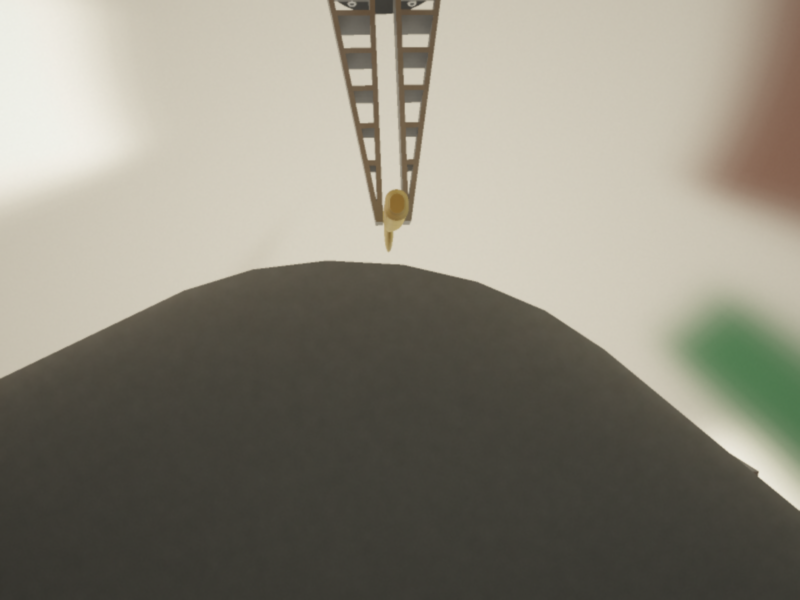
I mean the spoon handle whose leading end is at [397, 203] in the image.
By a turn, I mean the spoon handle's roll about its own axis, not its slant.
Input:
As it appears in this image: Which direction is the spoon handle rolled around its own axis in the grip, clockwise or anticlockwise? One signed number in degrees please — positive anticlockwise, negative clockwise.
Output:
-2
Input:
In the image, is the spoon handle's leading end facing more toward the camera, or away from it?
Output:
toward
